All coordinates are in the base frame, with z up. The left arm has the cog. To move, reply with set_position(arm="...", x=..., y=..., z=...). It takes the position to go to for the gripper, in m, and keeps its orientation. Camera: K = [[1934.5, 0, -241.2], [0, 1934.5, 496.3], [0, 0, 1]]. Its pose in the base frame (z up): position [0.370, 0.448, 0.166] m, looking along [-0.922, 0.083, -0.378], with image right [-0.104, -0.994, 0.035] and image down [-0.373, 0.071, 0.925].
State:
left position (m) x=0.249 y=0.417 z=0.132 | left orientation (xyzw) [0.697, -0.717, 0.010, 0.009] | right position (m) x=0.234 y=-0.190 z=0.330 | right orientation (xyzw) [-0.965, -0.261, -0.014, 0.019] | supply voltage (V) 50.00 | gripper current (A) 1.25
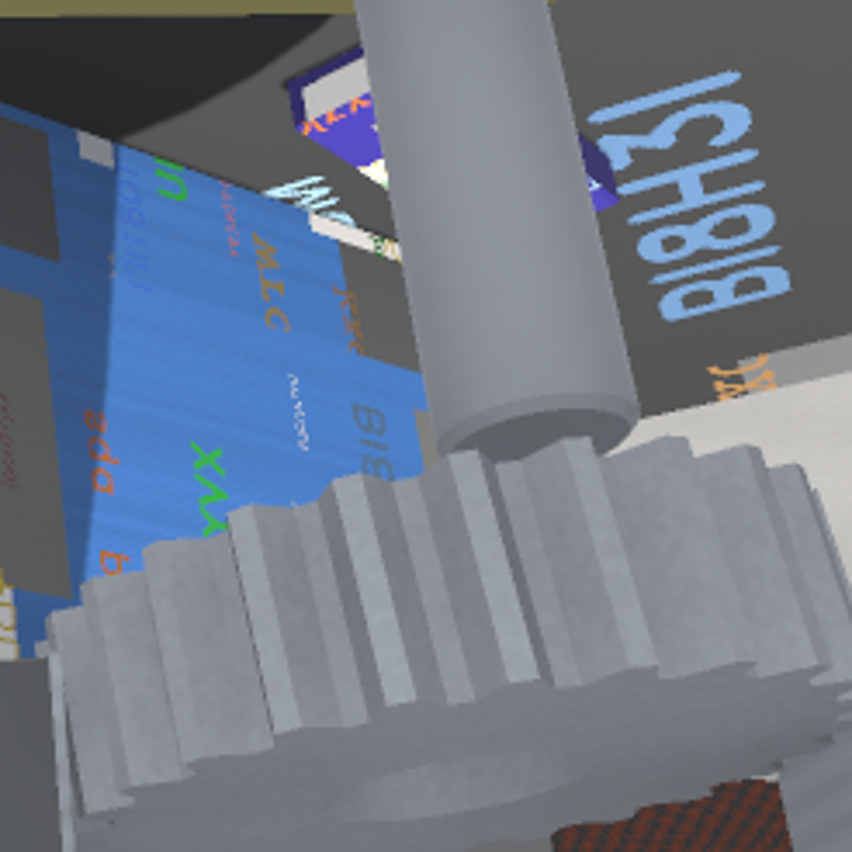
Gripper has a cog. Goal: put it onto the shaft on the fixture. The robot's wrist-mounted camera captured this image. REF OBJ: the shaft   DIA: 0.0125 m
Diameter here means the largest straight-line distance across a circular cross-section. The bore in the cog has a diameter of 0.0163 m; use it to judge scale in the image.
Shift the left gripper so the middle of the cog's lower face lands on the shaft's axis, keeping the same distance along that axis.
set_position(arm="left", x=0.249, y=0.407, z=0.132)
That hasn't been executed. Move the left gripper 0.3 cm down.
set_position(arm="left", x=0.249, y=0.417, z=0.129)
